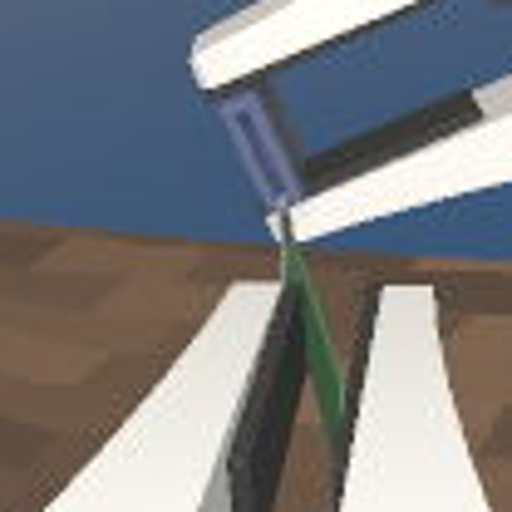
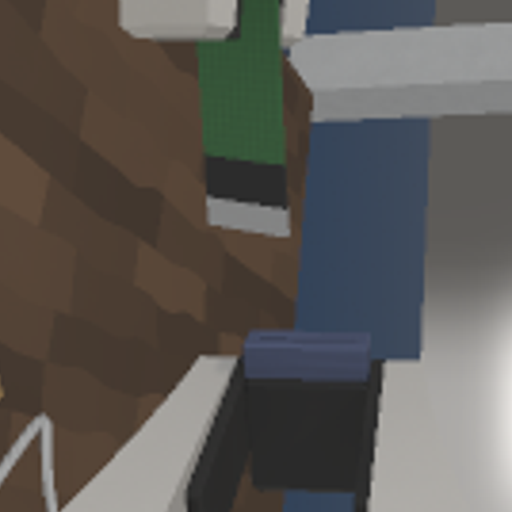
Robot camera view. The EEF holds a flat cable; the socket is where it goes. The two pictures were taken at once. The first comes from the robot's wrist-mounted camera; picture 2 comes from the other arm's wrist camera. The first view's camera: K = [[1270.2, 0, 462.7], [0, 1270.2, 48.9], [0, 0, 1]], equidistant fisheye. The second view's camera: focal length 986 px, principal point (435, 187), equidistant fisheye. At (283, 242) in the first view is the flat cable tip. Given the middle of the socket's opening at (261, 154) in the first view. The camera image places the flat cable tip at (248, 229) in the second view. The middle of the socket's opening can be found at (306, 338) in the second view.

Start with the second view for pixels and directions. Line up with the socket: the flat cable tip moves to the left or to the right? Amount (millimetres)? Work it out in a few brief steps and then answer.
Tip at (248, 229), socket at (306, 338)
Gap along the axis ≈ 15.5 mm
Pushed straight in, it lands at (253, 336)
Its miss has a component of 53.8 px to the left
Scale that way ≈ 7.16 px/mm
Offset = 53.8 / 7.16 = 7.5 mm
Answer: right, 7.5 mm
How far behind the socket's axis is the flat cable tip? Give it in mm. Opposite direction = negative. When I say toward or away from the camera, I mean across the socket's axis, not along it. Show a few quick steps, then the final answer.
The second view: tip at (248, 229), socket at (306, 338)
The first view: tip at (283, 242), socket at (261, 154)
Let g be the gap along the axis, d the offset away from the second view's camera, and s the offset to the right in the second view
s ≈ -7.5 mm
In the second view it looks 14.7 mm out along the axis: 0.93 g + 0.38 d + 0.01 s = 14.7
In the first view it looks 3.5 mm across the axis (right is positive): -0.8 d - 0.6 s = 3.5
Solving: g = 15.4 mm, d = 1.2 mm
Answer: +1.2
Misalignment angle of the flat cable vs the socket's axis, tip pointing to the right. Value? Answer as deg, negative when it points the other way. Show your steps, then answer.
Tip at (248, 229)
20 mm back along its center line: (239, 85)
If it were straight, that would be at (244, 82)
The difference has a component of 4.2 px to the left
At about 7.67 px/mm, that's 4.2 / 7.67 = 0.5 mm
Its tail end leans asin(0.5 / 20) = 1° that way, so its tip points to the right
Answer: +1
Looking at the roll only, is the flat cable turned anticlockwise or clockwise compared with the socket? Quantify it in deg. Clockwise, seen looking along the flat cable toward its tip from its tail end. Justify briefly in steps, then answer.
Across its tip, its midline runs from (210, 223) to (288, 236)
Matched to the socket, that would run from (203, 229) to (293, 230)
So it's rolled about 22° clockwise
Answer: clockwise, 22 degrees
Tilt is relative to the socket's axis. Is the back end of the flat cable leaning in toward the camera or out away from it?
toward
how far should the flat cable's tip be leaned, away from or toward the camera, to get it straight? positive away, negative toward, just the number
-6°
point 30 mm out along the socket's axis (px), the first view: (257, 235)
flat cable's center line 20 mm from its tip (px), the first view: (300, 301)
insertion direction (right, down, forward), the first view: [-0.13, -0.24, 0.96]
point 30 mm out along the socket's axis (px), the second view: (302, 123)
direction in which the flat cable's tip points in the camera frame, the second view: [0.00, 0.94, 0.34]
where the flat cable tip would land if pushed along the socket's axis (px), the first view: (283, 200)
